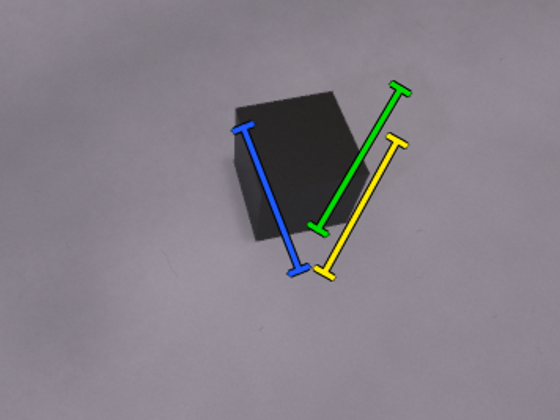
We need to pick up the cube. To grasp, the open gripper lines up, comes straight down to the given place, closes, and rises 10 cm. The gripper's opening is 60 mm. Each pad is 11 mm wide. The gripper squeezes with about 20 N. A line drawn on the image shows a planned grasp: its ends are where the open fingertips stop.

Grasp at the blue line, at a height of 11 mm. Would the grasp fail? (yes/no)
no
